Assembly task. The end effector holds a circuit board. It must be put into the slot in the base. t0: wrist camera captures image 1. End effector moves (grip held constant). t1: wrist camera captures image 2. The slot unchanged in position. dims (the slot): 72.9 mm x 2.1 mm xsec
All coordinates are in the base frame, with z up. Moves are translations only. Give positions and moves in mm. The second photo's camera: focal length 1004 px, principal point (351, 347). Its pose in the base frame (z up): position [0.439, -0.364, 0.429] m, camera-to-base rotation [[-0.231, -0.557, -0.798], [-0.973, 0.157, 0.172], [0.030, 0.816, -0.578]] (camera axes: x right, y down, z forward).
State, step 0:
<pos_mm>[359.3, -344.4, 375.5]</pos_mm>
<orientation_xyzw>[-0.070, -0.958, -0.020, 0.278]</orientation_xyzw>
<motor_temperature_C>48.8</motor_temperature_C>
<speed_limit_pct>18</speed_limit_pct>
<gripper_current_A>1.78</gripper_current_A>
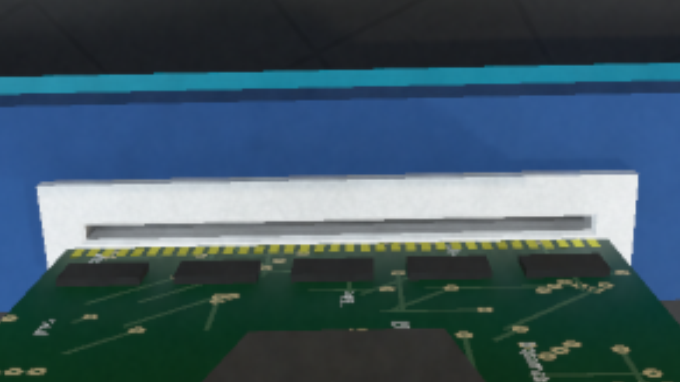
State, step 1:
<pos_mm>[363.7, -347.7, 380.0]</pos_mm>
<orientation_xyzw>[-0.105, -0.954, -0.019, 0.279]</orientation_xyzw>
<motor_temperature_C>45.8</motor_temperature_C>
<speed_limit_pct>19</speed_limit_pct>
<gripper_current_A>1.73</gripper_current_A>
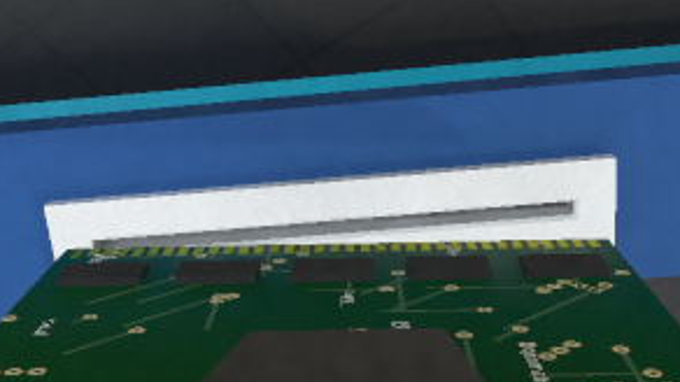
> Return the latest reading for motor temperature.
45.8 C
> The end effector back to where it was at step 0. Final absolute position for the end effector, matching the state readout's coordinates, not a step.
[359.3, -344.4, 375.5]
